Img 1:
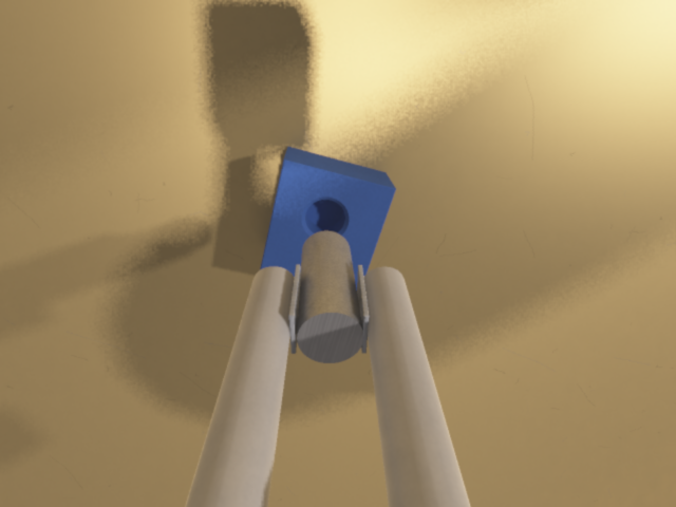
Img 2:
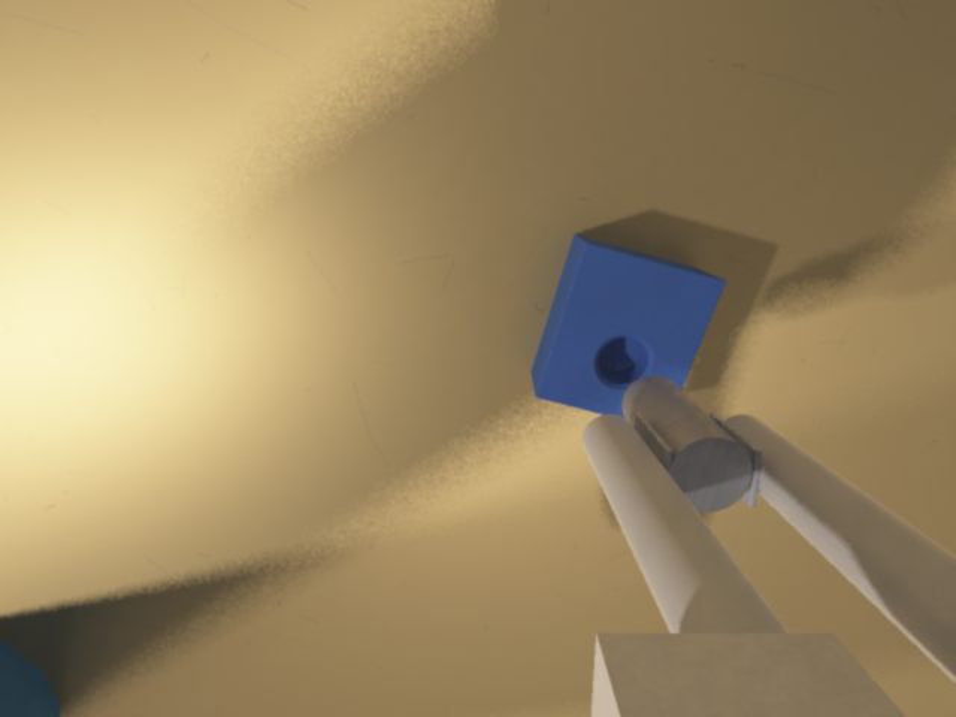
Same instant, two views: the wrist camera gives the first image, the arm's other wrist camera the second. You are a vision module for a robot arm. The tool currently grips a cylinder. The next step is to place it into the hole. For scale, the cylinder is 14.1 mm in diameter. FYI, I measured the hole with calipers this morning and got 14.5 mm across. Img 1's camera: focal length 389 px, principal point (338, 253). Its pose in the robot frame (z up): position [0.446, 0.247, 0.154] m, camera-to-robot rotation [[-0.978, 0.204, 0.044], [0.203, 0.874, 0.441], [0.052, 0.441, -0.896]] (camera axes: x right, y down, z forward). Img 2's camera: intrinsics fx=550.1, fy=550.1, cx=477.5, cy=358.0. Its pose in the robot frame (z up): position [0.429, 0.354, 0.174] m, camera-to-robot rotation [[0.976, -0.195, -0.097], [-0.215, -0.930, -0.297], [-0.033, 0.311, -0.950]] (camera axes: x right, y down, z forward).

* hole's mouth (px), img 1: (325, 219)
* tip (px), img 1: (326, 252)
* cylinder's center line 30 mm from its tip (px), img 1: (329, 317)
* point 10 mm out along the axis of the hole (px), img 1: (326, 230)
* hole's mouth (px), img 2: (624, 362)
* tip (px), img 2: (652, 404)
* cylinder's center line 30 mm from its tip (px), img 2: (696, 458)
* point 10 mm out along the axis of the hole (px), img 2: (632, 374)
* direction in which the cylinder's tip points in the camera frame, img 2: [0.03, -0.25, 0.97]
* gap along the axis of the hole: 28.6 mm
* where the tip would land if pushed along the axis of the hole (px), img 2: (625, 365)
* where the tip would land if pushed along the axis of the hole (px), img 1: (324, 217)
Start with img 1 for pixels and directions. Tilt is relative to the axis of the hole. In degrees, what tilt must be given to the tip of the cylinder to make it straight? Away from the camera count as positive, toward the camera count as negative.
+4°
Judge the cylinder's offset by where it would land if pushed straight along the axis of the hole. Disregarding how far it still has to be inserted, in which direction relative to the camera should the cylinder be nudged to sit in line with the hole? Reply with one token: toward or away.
away
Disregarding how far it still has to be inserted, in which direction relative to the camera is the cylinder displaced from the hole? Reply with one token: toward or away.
toward
